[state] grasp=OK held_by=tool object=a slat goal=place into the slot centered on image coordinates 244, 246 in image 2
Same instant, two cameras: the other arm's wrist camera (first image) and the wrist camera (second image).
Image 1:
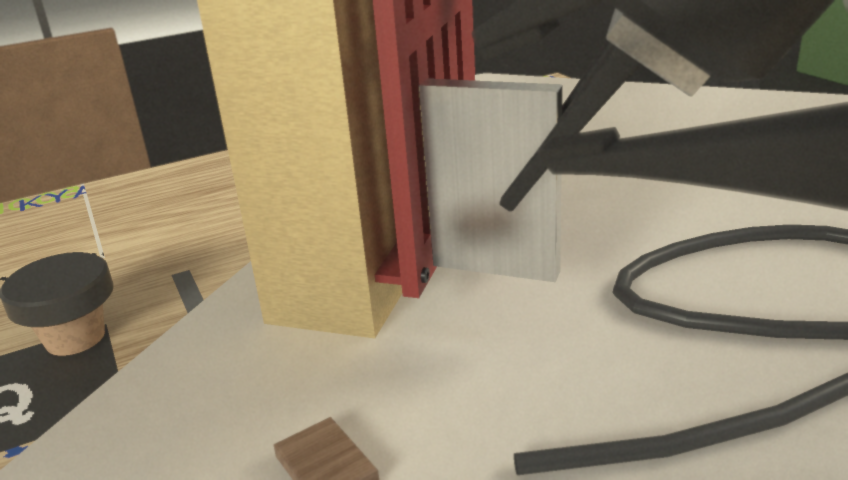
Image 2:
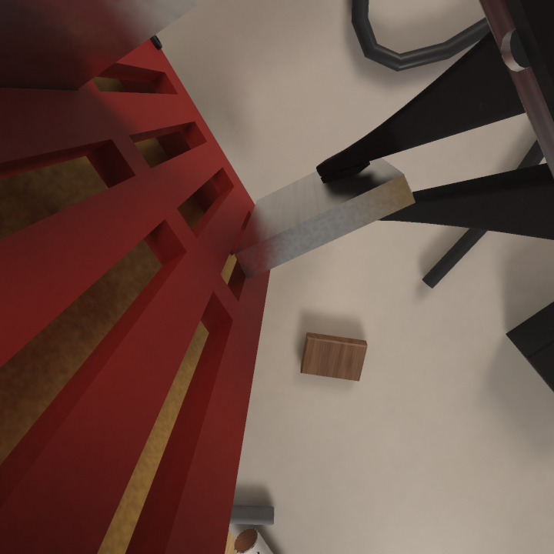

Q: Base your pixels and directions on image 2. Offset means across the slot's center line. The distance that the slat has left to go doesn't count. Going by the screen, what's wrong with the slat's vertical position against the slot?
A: It's high
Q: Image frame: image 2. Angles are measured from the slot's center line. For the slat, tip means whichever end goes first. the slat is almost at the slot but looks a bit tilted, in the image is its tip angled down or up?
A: its tip is angled up.
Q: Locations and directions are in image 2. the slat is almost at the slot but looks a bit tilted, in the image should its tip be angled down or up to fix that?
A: its tip should be angled down.
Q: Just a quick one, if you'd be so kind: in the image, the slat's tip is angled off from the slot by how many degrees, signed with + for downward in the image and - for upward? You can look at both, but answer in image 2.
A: -4°
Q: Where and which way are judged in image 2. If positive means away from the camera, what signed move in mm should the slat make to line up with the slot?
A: -8 mm
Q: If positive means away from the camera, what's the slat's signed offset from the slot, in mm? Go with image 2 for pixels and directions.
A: +8 mm
